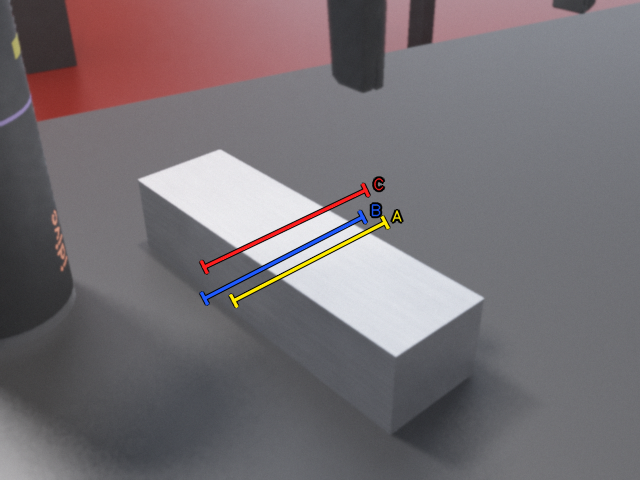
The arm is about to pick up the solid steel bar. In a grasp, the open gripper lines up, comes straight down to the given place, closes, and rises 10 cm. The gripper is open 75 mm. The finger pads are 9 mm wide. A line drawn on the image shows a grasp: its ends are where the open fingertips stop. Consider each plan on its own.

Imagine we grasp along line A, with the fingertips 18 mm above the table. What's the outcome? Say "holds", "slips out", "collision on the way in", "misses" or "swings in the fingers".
holds

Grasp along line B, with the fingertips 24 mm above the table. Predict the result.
It's held firmly, and lifts cleanly.

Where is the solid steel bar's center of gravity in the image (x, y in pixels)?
[290, 268]
